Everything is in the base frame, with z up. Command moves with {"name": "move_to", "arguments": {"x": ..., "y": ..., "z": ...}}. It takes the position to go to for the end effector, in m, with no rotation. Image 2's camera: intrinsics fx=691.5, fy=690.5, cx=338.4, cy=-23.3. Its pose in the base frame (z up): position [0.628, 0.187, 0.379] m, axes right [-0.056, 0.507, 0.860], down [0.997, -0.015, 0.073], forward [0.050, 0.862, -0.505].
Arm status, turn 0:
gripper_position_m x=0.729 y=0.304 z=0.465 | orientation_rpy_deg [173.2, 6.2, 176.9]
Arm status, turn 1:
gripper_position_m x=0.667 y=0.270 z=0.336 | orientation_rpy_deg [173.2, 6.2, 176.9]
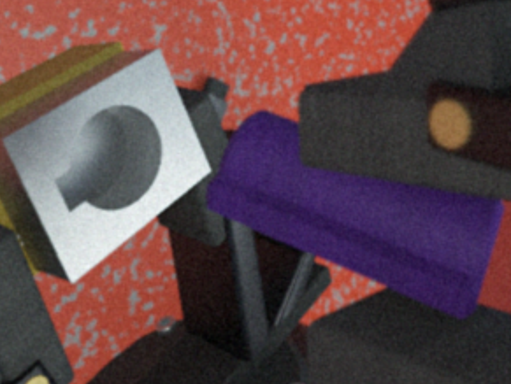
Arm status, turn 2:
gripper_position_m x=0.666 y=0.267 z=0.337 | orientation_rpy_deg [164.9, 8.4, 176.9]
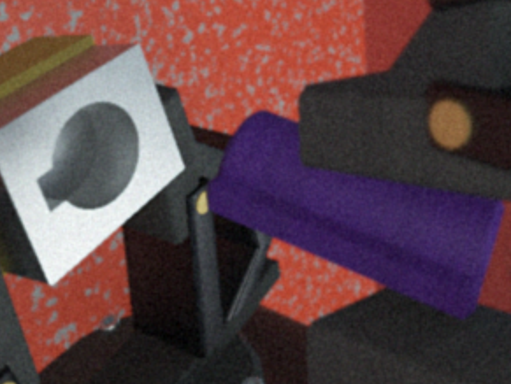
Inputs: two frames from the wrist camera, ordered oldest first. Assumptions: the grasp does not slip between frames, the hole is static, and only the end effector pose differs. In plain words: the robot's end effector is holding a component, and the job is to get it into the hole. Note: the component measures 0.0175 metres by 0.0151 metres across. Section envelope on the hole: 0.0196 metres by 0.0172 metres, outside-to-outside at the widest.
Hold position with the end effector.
{"name": "move_to", "arguments": {"x": 0.666, "y": 0.267, "z": 0.337}}
